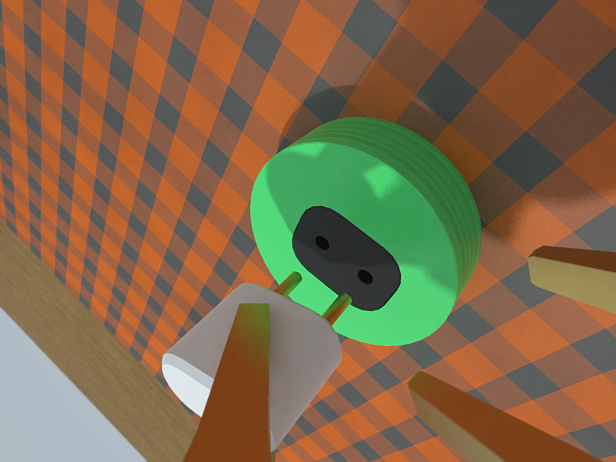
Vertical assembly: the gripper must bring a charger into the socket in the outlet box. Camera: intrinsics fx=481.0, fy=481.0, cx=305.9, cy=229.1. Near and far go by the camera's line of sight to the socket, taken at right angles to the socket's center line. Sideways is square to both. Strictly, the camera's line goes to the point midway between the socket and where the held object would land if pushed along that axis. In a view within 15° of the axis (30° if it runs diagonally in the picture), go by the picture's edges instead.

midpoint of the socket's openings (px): (342, 260)
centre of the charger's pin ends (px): (321, 286)
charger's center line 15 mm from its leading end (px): (294, 315)
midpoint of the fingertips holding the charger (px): (258, 345)
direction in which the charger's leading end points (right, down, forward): [0.57, -0.53, 0.62]
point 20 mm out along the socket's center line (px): (311, 293)
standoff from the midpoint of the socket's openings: 15 mm
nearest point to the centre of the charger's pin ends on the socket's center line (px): (319, 285)
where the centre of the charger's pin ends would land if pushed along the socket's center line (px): (345, 260)

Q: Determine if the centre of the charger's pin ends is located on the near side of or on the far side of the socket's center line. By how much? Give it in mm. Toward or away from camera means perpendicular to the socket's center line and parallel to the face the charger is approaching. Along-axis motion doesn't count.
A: near side, 1 mm

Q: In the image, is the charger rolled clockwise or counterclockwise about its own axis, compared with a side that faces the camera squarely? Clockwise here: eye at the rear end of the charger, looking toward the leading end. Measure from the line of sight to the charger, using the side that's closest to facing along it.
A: counterclockwise

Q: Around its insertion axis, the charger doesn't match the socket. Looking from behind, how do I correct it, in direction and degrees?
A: Clockwise by 24°

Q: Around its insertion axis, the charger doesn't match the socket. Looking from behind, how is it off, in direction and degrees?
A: Counter-clockwise by 24°

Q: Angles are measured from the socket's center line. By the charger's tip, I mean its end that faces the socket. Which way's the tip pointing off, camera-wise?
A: Toward the camera.
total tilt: 4°
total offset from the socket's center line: 1 mm
